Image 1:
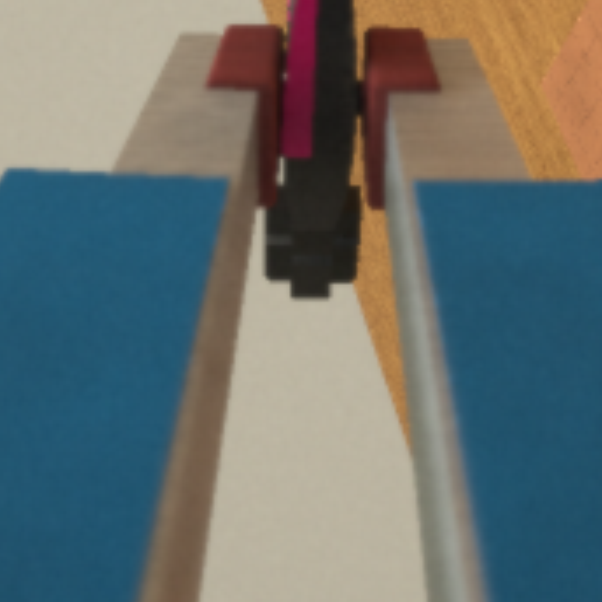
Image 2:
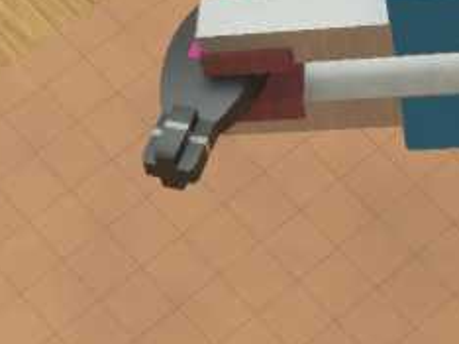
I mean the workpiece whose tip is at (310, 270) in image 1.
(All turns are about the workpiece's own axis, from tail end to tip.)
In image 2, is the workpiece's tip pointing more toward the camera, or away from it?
Toward
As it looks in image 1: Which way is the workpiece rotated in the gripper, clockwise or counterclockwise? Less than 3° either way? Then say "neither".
neither
